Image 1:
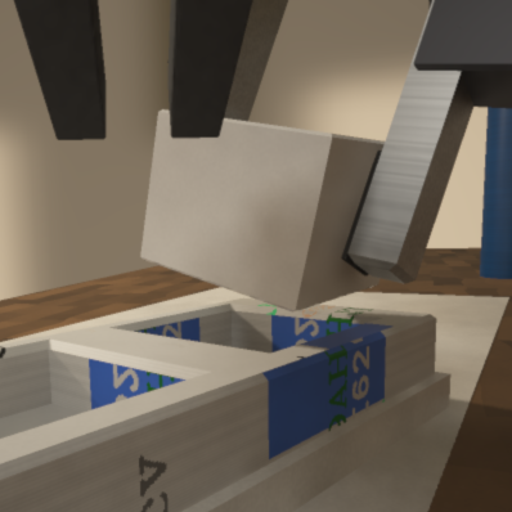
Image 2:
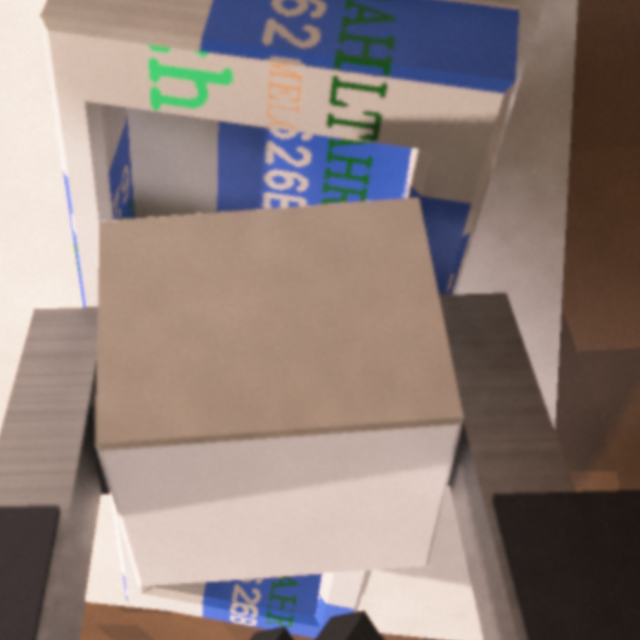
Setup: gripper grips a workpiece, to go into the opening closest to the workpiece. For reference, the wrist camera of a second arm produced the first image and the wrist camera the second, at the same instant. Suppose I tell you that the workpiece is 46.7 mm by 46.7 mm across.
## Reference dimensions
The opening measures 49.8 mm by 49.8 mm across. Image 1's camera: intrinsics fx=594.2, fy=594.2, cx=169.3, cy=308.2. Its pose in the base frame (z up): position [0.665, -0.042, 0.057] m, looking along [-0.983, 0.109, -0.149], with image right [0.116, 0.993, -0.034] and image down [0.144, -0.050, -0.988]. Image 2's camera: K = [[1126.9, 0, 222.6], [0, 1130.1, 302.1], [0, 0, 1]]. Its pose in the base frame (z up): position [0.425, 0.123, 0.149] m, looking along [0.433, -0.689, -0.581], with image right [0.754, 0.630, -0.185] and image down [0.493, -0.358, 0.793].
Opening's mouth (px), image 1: [245, 322]
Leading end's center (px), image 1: [261, 273]
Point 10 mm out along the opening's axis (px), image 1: [245, 286]
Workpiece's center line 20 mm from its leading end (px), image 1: [275, 199]
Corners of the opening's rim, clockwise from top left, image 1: [118, 327], [231, 304], [372, 318], [268, 350]
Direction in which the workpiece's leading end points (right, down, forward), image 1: [-0.13, 0.94, 0.31]
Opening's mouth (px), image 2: [250, 238]
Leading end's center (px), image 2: [262, 299]
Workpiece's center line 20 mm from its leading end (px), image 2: [271, 406]
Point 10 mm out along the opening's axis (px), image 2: [239, 284]
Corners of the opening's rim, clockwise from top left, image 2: [97, 112], [417, 158], [376, 343], [117, 301]
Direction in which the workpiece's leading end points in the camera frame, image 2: [-0.05, -0.81, 0.58]
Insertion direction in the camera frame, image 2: [0.19, -0.79, 0.58]
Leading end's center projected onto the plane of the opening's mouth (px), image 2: [275, 235]
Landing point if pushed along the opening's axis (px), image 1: [262, 323]
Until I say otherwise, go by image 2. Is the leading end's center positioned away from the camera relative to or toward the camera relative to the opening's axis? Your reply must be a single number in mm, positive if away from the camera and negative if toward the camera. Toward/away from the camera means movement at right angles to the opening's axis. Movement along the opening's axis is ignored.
-2.0
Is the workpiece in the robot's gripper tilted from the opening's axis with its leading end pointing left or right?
Left
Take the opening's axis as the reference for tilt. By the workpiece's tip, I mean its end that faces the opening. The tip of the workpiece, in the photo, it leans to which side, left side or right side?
left
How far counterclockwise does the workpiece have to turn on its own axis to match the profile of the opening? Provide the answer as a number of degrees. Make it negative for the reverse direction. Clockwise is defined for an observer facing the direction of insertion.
-3.8
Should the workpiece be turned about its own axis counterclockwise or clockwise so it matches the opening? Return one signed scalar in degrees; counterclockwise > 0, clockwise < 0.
-3.8
